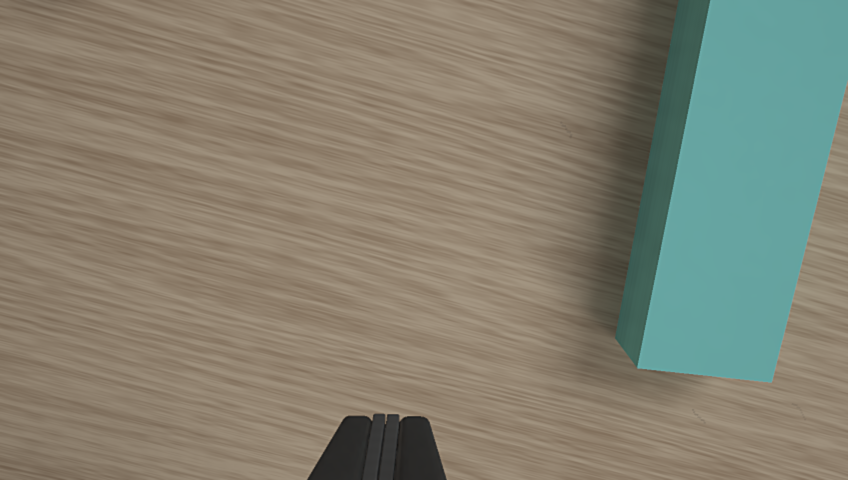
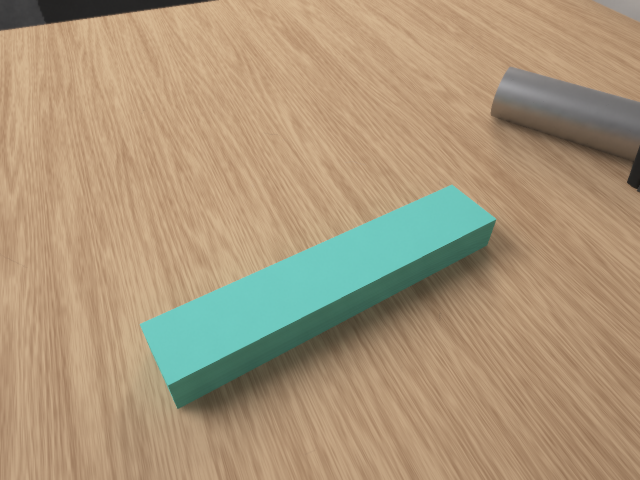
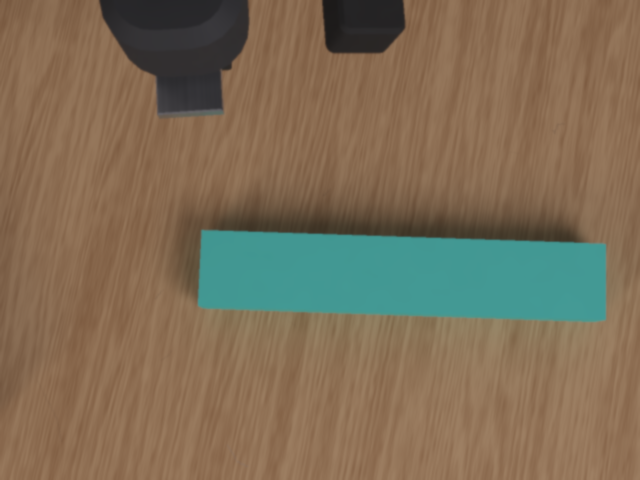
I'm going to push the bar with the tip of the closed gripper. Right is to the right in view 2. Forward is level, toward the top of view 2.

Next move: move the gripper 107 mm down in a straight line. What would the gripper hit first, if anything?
The table
